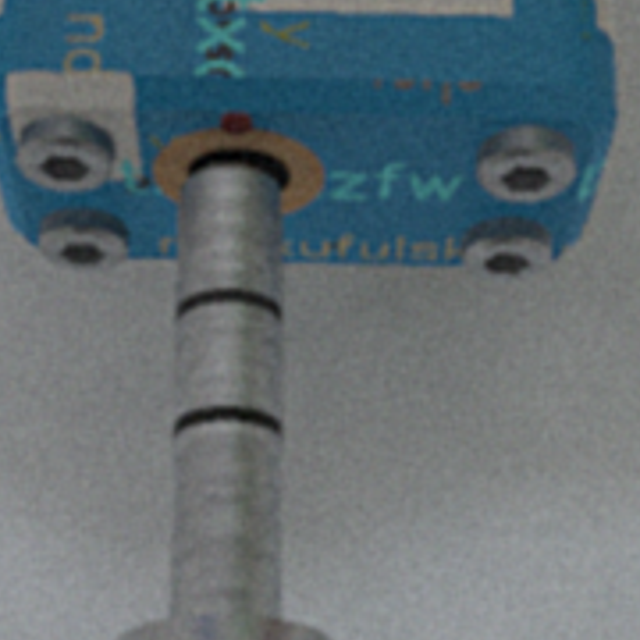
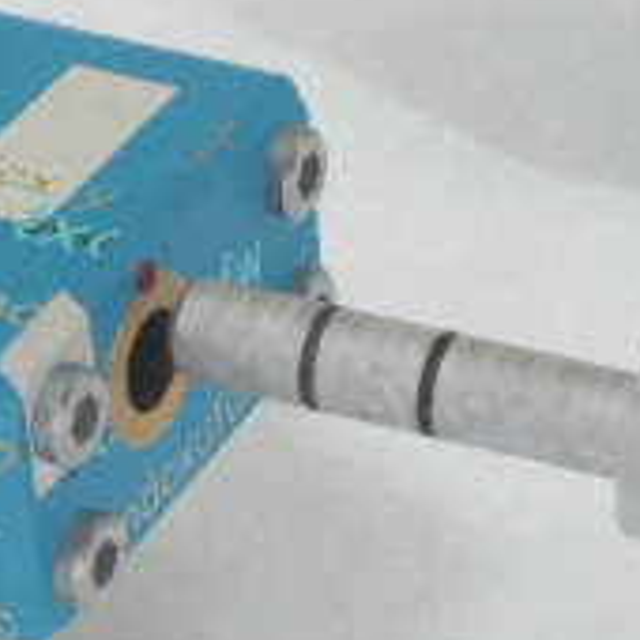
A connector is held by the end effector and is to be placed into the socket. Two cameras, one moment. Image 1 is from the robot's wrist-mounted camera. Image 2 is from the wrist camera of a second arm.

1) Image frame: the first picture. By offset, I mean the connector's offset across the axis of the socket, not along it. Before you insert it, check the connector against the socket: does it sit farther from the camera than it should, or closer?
Closer

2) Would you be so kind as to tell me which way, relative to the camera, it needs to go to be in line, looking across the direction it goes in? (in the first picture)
Away from the camera

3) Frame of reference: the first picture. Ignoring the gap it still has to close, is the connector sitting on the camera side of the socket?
Yes

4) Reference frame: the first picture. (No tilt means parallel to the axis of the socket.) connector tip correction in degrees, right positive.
1.5

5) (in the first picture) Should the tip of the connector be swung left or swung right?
It should be swung right.

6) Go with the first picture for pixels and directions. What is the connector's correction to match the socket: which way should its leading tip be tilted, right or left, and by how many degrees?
Right, 1.5 degrees
